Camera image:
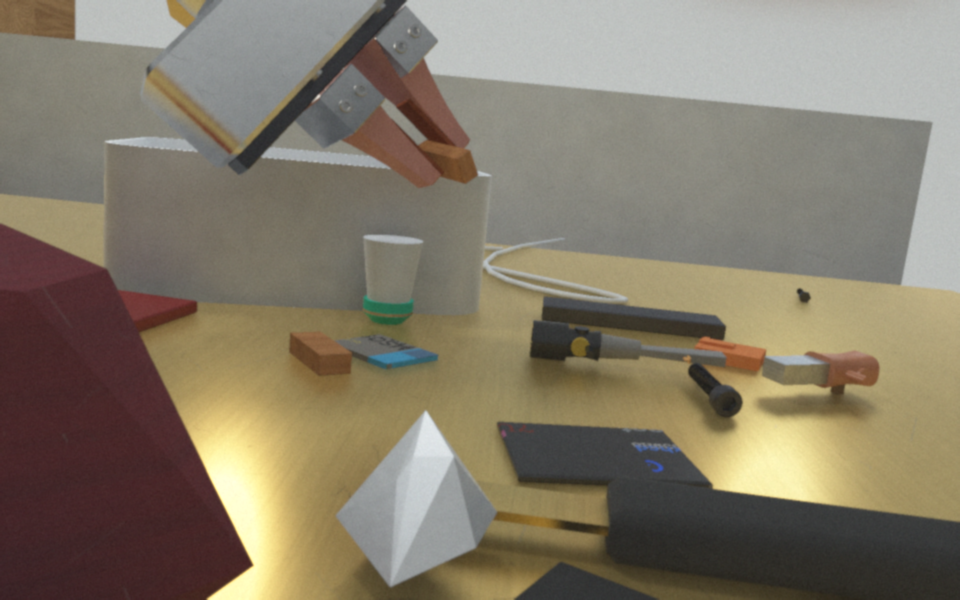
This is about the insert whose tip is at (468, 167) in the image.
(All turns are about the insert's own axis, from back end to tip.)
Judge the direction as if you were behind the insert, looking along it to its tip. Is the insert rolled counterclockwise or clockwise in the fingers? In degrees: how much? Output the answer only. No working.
Counterclockwise, 17 deg
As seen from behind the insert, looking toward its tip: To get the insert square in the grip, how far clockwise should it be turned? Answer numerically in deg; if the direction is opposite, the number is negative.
17
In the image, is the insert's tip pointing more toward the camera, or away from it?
Toward
